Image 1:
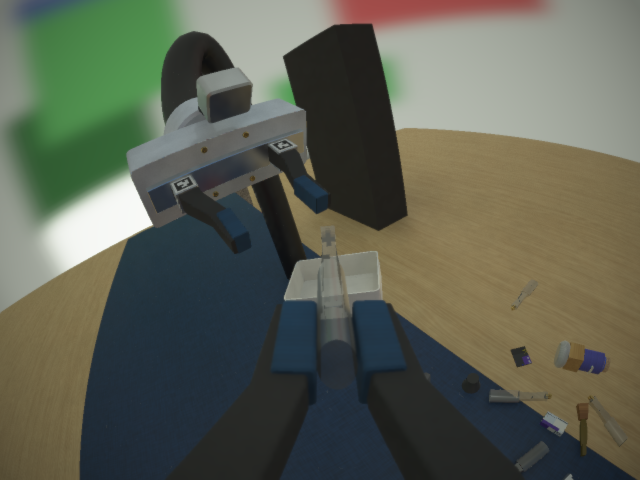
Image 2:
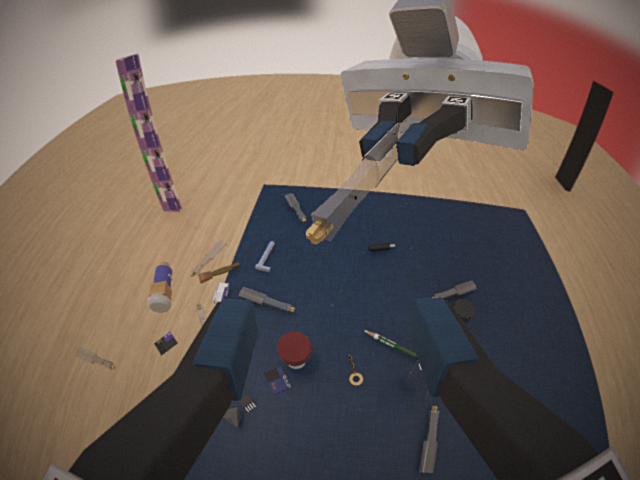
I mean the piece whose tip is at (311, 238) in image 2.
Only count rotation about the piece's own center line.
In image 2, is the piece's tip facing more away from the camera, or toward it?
toward
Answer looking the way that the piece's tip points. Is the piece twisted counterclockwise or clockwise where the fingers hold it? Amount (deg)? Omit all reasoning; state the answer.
counterclockwise, 5°
